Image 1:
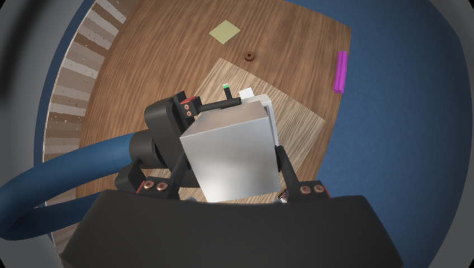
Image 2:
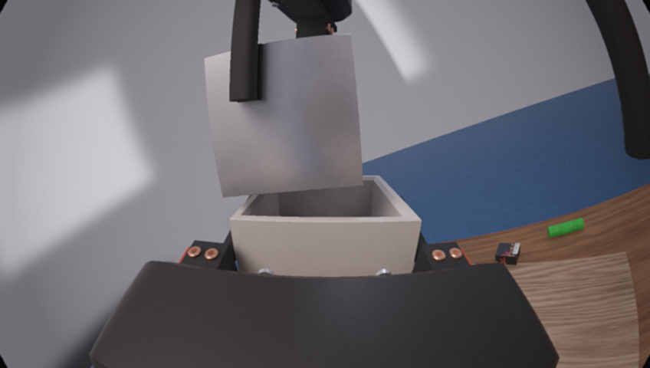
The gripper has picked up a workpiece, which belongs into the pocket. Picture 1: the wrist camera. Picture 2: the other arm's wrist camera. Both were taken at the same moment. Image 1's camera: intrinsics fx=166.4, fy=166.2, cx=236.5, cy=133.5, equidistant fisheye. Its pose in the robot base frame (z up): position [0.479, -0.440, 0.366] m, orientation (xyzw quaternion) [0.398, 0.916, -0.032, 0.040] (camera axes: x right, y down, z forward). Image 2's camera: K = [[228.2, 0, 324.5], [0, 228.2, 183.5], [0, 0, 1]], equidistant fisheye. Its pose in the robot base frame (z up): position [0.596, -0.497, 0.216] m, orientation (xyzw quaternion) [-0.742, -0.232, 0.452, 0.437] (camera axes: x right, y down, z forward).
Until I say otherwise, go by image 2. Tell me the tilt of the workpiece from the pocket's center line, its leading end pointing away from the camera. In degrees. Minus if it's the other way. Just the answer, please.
1
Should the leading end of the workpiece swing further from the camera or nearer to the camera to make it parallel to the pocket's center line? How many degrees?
1° nearer
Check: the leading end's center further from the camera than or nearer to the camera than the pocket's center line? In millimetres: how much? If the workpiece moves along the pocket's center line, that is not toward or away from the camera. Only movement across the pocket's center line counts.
1.5 mm nearer
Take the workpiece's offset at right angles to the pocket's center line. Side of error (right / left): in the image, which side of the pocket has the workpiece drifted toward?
Left
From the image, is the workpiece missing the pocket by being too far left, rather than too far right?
Yes
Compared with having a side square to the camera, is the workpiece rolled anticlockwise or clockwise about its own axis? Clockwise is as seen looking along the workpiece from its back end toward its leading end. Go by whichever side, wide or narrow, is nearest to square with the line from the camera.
Clockwise
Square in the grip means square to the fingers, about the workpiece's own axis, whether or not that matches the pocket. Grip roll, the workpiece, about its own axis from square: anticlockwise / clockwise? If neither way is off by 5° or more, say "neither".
Anticlockwise
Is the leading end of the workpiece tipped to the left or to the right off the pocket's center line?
Right
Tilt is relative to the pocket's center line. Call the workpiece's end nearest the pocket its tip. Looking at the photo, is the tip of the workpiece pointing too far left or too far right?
It's pointing too far right.
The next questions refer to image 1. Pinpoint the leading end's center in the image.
(237, 135)
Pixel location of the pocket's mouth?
(242, 142)
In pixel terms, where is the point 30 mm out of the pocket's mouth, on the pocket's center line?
(243, 158)
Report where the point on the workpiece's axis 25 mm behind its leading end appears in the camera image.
(236, 146)
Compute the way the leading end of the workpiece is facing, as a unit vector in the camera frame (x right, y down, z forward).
[0.04, -0.36, 0.93]
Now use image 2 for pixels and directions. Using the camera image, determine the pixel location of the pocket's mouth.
(325, 191)
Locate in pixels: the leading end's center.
(297, 174)
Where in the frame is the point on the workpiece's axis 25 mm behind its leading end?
(292, 125)
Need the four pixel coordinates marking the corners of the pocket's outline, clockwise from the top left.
(277, 176), (373, 177), (404, 214), (246, 213)
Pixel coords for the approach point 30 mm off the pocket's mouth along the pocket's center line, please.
(325, 134)
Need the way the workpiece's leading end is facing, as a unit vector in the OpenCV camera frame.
[0.09, 0.96, 0.28]
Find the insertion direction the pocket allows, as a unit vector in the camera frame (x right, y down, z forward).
[0.00, 0.96, 0.26]
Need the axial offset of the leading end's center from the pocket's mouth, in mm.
9.7
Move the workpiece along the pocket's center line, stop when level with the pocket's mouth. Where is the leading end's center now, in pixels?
(298, 192)
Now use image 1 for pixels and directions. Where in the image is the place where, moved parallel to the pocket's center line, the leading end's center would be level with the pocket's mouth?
(237, 131)
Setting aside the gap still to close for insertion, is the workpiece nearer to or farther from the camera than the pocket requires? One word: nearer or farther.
nearer
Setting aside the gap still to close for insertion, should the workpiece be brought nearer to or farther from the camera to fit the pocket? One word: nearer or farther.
farther
